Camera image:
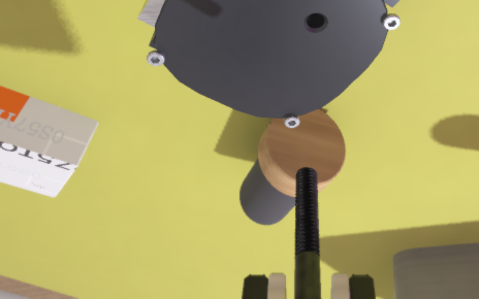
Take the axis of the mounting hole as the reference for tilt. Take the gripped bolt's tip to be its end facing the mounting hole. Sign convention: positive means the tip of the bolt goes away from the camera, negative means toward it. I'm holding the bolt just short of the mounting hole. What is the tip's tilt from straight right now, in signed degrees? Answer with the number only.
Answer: 3.5
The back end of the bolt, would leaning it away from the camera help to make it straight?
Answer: Yes
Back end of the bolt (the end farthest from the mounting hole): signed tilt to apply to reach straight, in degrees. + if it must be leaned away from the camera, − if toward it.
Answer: 3.5°
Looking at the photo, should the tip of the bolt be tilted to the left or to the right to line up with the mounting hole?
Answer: To the left.
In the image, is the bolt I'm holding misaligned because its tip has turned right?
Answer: Yes
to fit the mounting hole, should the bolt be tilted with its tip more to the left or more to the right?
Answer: left
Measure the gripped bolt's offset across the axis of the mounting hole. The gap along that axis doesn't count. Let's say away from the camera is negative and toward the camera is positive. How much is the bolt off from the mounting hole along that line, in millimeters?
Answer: -11 mm
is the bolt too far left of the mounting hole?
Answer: yes
